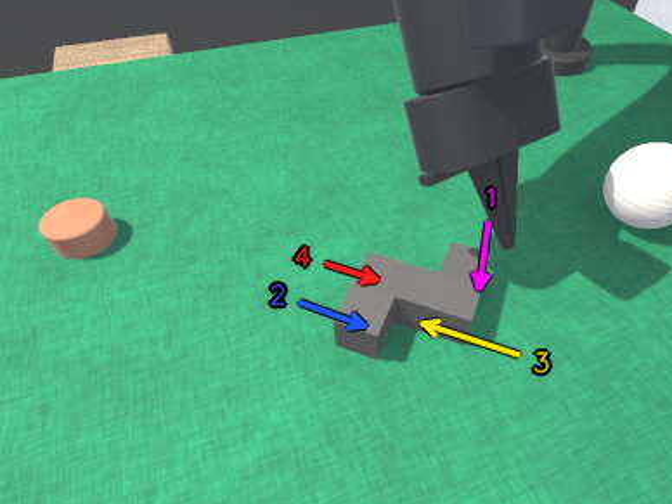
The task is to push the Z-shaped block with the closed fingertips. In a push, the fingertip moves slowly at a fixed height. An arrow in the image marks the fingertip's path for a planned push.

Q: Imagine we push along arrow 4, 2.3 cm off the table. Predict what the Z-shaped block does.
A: It slides along with almost no turn.
